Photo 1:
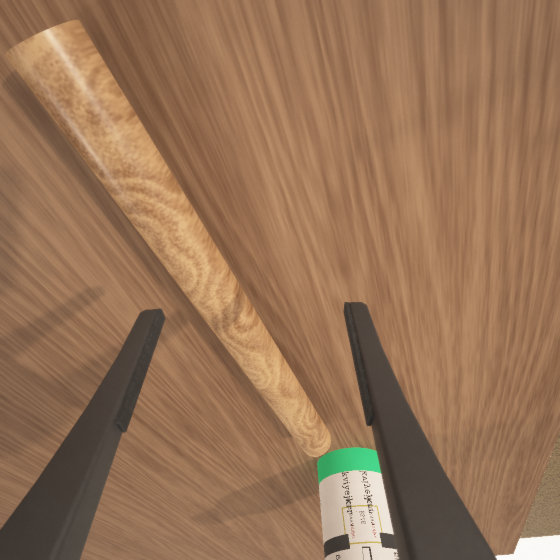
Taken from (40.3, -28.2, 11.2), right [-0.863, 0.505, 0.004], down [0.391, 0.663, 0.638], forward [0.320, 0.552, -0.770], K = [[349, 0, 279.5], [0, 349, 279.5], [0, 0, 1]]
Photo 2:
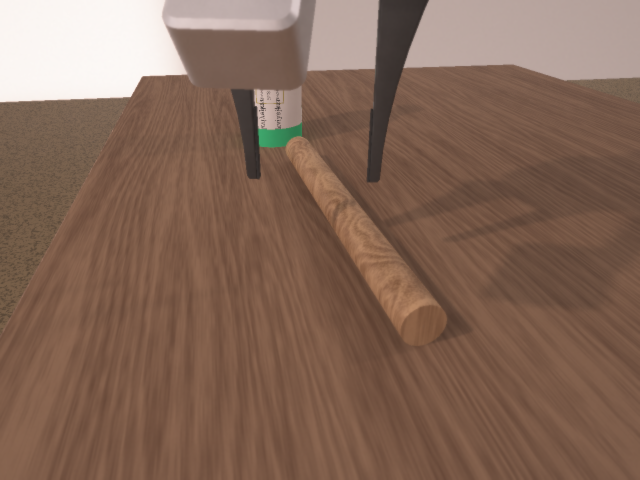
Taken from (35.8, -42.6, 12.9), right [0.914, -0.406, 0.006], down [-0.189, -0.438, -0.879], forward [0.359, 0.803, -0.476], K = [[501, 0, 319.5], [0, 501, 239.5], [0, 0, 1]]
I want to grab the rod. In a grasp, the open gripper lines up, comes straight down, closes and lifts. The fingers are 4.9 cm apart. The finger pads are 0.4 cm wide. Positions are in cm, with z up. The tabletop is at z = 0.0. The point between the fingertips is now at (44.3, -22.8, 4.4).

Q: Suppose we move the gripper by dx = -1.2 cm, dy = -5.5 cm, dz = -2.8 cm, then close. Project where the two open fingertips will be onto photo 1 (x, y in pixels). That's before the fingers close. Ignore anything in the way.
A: (73, 68) and (280, 57)

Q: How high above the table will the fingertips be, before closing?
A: 1.6 cm

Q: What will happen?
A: A finger hits the rod on the way in.

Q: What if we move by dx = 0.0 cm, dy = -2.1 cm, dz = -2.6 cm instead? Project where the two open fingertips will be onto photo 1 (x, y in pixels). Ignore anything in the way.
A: (136, 206) and (301, 199)

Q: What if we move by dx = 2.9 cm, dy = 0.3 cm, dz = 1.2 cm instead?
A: (82, 389) and (258, 384)

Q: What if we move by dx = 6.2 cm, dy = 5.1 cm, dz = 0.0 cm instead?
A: (133, 443) and (252, 440)

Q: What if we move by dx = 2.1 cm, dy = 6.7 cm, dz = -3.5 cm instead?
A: (246, 362) and (349, 359)

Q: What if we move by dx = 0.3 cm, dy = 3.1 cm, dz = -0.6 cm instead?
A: (226, 358) and (371, 354)

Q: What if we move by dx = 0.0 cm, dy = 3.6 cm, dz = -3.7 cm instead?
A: (247, 303) and (366, 299)

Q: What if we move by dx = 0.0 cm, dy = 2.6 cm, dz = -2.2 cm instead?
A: (228, 314) and (364, 309)
